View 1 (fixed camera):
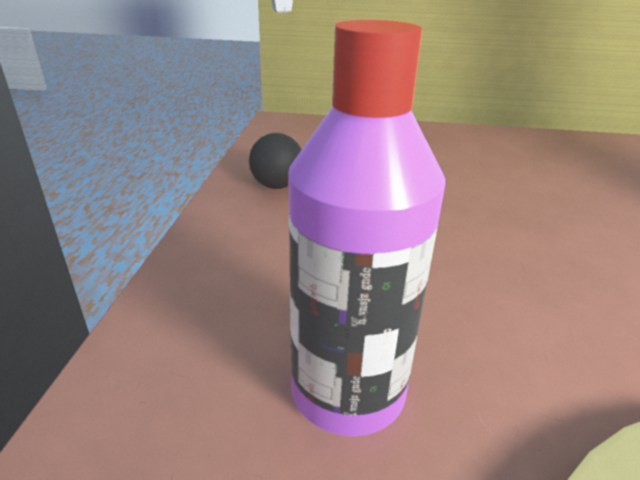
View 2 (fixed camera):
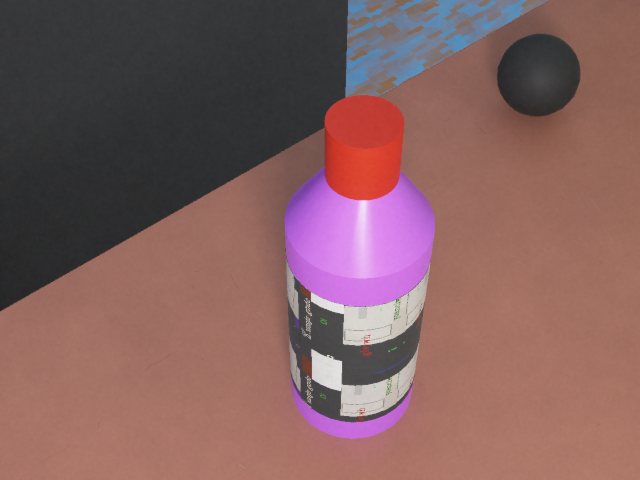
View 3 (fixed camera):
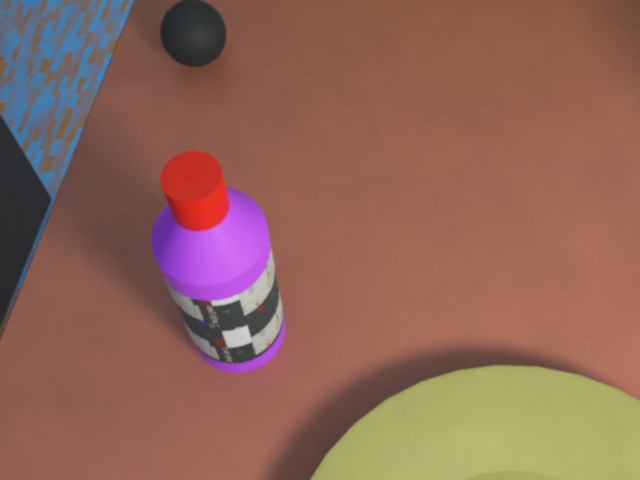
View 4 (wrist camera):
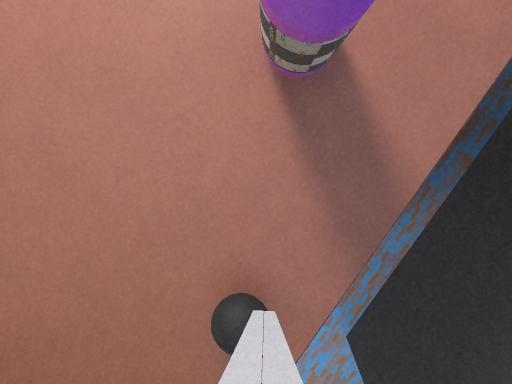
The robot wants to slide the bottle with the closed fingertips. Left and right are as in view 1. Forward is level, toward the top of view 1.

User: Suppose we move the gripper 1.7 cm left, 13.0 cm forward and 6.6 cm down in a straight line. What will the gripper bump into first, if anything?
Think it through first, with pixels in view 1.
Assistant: Path of the gripper's tip: (282, 11) to (274, 72)
Height above the table: 15.7 cm to 9.0 cm
Nothing is in the way.
Answer: Nothing
